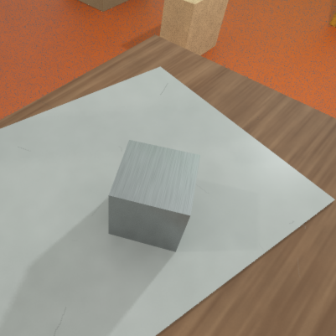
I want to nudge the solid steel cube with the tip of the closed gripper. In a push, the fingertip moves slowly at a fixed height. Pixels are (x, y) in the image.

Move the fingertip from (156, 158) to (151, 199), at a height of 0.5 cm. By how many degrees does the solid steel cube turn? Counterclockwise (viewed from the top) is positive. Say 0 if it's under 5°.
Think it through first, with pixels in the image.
In the image, it goes mostly down.
The center of mass is at (152, 196). Projected to the push's height, it's at (149, 211).
The push's line passes through the center of mass.
Pushing down, through the center of mass, slides it with almost no turn.
Answer: 0
